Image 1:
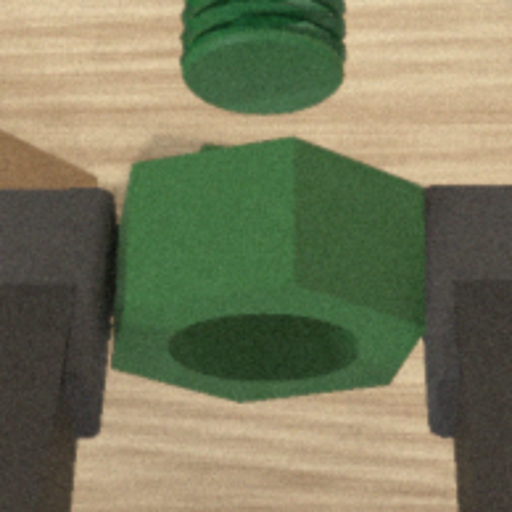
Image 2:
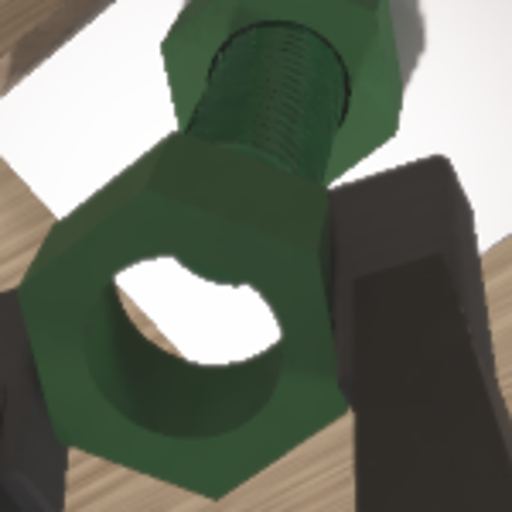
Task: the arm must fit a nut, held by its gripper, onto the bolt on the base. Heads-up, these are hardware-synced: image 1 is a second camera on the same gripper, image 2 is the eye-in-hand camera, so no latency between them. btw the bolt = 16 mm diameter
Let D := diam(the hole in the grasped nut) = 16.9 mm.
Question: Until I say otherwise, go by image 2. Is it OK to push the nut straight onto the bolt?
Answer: Yes. It's lined up and straight, so push it straight on.
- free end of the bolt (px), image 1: (263, 79)
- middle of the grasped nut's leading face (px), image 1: (265, 208)
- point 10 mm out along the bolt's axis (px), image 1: (263, 175)
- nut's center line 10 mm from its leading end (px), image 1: (264, 310)
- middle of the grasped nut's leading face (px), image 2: (207, 279)
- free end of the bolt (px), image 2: (230, 218)
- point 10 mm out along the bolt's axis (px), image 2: (214, 261)
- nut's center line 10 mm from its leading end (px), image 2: (189, 331)
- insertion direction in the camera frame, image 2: [0.15, -0.40, 0.90]
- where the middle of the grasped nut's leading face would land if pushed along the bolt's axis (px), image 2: (229, 220)
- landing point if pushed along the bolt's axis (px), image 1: (265, 78)
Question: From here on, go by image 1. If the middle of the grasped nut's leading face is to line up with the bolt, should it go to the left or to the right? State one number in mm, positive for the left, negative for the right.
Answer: 0.2
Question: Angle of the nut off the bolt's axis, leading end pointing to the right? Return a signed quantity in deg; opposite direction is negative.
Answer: 0
